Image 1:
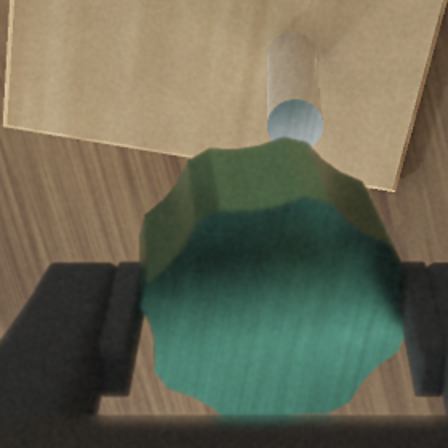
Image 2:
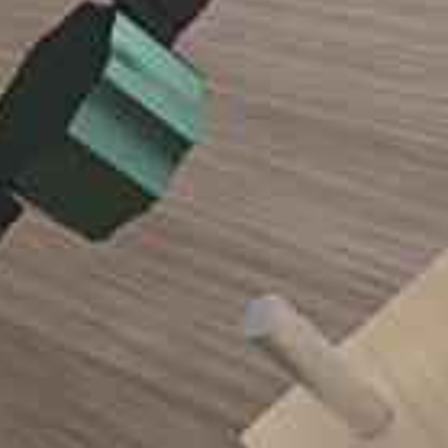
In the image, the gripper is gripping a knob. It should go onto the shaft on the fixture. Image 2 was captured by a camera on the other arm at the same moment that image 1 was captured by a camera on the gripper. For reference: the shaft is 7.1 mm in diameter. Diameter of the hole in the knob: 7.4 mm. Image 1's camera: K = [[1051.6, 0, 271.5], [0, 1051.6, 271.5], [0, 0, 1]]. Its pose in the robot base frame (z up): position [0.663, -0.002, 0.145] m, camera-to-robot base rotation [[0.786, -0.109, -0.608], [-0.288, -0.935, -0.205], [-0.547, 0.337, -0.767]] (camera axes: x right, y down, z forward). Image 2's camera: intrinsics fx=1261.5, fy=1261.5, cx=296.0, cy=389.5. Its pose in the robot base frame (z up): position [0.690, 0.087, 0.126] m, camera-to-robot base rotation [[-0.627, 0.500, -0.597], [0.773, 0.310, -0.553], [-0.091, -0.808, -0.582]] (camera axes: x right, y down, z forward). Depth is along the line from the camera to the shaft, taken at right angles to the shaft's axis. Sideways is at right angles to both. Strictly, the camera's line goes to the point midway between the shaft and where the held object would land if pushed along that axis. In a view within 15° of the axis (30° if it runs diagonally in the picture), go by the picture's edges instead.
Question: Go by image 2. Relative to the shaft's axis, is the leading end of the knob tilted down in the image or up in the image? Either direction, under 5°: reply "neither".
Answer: up
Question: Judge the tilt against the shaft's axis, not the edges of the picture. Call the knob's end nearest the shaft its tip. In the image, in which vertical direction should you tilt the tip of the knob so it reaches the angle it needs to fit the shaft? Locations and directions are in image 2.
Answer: Down
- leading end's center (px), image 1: [260, 247]
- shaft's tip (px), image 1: [295, 125]
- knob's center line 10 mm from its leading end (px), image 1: [272, 297]
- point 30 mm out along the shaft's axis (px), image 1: [300, 241]
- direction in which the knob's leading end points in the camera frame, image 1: [-0.12, -0.50, 0.86]
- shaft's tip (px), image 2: [261, 315]
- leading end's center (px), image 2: [135, 154]
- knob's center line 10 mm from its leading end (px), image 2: [71, 107]
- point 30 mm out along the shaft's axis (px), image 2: [106, 172]
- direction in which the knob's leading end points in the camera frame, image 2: [0.67, 0.43, 0.60]
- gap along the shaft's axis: 27.9 mm
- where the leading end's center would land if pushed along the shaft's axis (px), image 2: [276, 287]
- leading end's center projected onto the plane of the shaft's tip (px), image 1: [262, 139]
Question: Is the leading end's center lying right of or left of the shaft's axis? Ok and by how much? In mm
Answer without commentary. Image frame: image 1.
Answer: 4.1 mm left
